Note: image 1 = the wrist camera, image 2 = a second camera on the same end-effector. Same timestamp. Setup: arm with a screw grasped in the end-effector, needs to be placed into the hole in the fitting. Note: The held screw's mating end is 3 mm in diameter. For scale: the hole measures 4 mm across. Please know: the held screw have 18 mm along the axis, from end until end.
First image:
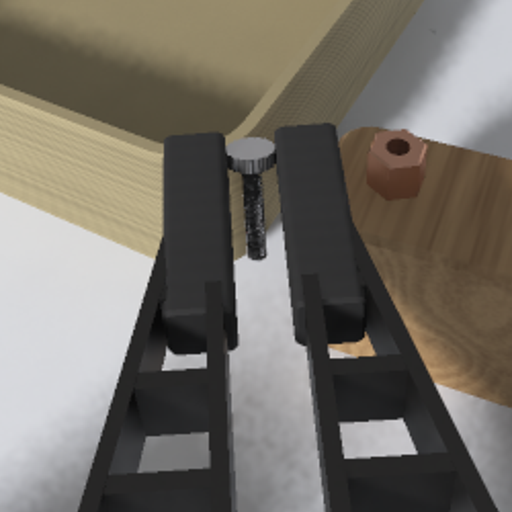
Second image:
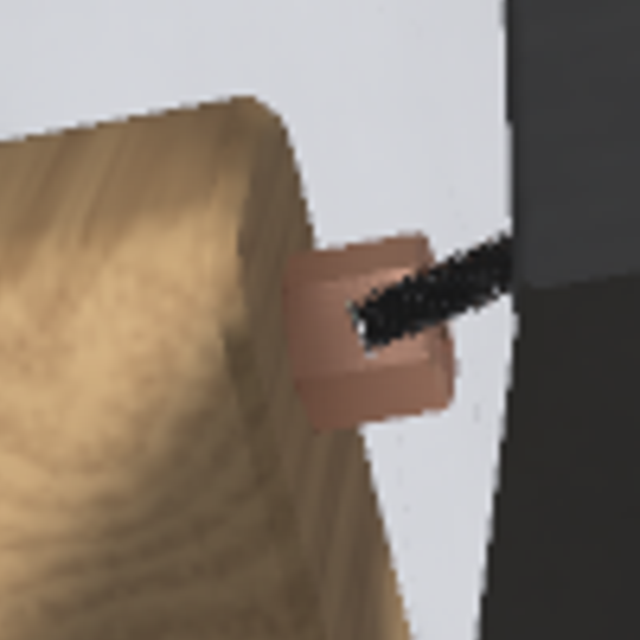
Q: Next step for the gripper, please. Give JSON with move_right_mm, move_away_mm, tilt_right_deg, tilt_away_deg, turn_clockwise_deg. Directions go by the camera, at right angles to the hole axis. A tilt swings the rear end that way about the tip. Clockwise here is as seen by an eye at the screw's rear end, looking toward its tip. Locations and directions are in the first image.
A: {"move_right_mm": 21.3, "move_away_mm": 24.4, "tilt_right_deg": 3, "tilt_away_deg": -18, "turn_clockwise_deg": 0}
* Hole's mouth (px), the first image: [398, 146]
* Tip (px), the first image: [257, 255]
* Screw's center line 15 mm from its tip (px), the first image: [251, 165]
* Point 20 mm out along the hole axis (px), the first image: [405, 51]
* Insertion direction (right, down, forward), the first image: [0.07, 0.77, 0.63]
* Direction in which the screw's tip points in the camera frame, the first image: [0.07, 0.93, 0.37]
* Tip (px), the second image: [356, 329]
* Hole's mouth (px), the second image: [440, 318]
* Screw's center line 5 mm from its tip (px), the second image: [459, 284]
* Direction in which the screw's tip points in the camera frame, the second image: [-0.91, 0.38, -0.15]
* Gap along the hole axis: 0.6 mm
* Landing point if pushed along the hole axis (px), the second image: [344, 331]
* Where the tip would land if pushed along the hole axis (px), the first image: [257, 258]
